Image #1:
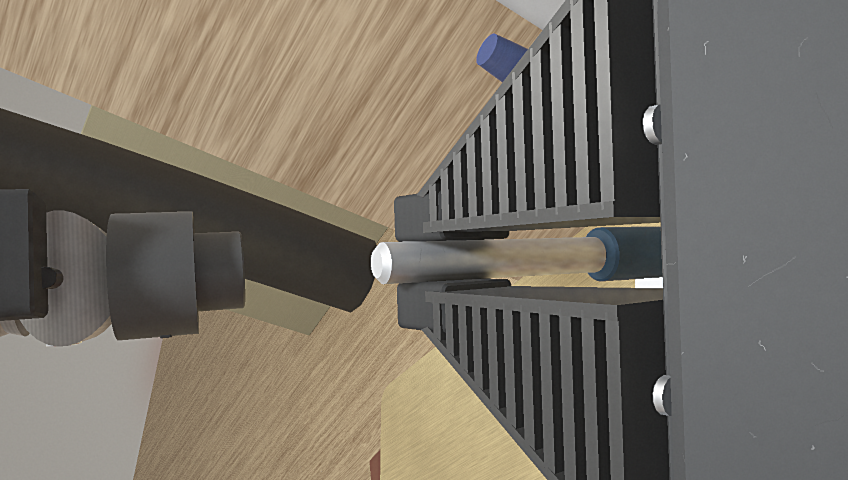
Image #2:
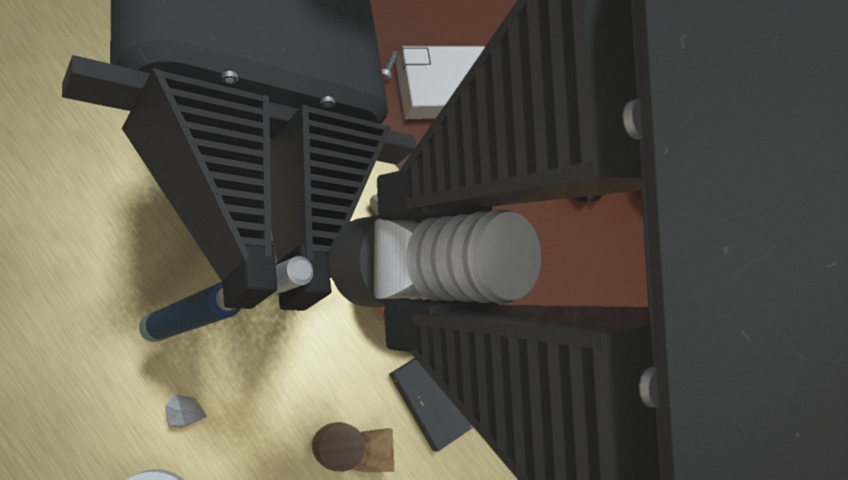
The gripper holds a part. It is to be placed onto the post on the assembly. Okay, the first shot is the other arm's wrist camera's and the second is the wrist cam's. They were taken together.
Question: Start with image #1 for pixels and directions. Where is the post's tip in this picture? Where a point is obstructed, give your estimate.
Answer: (376, 263)
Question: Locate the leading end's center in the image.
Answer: (242, 269)
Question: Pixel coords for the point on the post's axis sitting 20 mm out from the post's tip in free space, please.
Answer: (276, 267)
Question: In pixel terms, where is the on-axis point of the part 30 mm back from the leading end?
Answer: (60, 280)
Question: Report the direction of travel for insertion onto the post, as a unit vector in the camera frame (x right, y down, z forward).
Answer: [0.89, -0.03, 0.46]
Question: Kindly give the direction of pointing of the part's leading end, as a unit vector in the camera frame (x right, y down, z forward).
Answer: [0.95, -0.05, 0.30]
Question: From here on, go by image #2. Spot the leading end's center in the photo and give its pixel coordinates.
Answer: (350, 262)
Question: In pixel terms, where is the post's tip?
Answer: (302, 269)
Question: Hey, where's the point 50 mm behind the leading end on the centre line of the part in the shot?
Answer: (487, 256)
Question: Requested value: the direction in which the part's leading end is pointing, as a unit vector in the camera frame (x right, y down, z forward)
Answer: [-0.62, 0.04, 0.78]
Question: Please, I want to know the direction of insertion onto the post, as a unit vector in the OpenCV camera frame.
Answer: [-0.60, 0.21, 0.77]
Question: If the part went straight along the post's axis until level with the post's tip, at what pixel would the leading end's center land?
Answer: (303, 279)
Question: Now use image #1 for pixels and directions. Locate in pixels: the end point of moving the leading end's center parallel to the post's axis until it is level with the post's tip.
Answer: (370, 264)
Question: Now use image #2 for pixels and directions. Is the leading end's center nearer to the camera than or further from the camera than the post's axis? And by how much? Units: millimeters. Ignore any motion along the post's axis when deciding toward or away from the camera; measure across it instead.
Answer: nearer, 0.9 mm
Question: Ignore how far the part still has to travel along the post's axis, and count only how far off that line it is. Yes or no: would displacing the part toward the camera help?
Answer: No
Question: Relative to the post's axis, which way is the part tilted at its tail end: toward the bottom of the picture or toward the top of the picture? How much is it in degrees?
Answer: down, 9 deg
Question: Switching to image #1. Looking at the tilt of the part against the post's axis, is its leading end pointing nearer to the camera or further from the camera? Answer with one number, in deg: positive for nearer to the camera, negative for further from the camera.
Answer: 10
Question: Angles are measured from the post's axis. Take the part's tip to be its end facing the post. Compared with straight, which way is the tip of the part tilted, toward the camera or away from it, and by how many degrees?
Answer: Toward the camera, 10°
